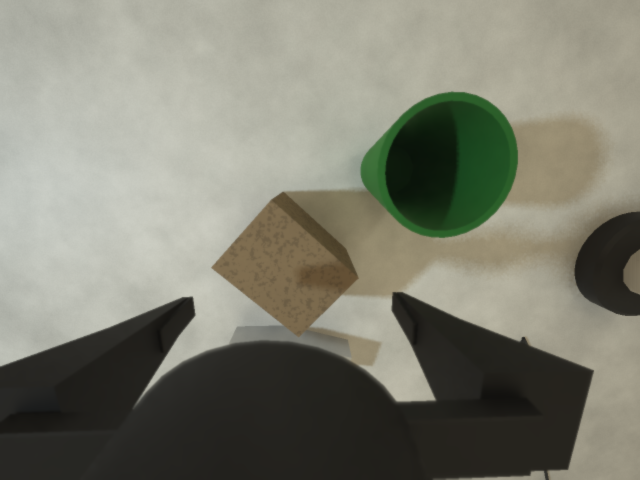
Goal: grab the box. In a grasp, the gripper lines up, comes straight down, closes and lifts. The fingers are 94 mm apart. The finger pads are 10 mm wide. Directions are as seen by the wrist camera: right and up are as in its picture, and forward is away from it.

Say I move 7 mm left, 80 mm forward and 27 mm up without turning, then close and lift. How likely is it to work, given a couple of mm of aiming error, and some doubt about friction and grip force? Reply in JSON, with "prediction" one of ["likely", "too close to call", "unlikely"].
{"prediction": "too close to call"}
